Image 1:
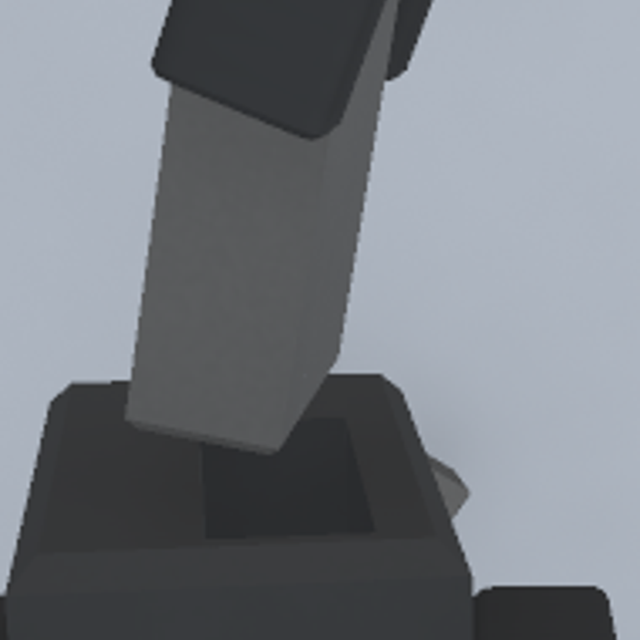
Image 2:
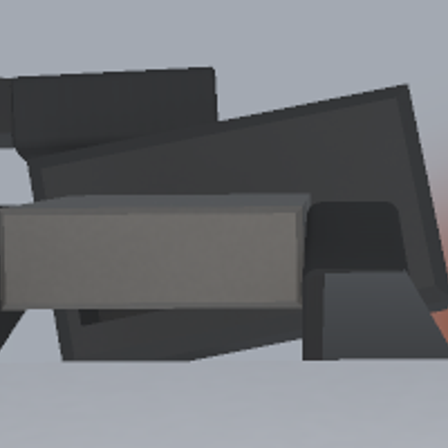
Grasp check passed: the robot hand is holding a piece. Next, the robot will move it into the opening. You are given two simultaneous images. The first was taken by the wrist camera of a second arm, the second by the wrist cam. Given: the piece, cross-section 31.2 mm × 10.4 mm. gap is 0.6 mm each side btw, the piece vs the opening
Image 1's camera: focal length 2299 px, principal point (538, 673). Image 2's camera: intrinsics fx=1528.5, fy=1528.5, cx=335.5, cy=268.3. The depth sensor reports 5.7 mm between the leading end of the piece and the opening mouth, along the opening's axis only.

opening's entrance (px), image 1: (280, 472)
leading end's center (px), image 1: (239, 394)
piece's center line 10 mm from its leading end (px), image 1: (260, 259)
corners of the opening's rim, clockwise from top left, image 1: (199, 422), (345, 417), (376, 532), (202, 539)
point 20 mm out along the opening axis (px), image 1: (269, 198)
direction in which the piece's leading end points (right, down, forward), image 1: [-0.19, 0.92, 0.33]
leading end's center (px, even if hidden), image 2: (192, 234)
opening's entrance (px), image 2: (191, 261)
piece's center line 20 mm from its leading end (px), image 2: (176, 243)
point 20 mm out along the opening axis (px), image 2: (172, 241)
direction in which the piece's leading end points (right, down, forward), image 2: [0.00, -0.08, 1.00]
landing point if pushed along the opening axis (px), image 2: (197, 239)
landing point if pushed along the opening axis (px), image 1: (243, 469)

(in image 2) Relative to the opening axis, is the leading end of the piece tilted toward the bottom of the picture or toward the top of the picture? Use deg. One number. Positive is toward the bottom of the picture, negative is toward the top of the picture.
-10.9

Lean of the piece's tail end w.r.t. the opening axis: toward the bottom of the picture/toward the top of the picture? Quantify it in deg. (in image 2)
down, 10.9 degrees

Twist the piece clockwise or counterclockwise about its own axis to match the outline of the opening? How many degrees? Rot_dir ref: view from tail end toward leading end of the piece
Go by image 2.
counterclockwise, 10.9 degrees

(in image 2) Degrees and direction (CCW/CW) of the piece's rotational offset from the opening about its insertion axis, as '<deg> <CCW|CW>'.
10.9 CW

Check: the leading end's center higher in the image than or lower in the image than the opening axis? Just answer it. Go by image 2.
higher

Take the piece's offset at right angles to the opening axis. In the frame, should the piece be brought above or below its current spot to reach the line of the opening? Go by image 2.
Below

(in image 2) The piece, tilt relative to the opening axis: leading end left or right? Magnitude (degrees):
left, 1.2 degrees
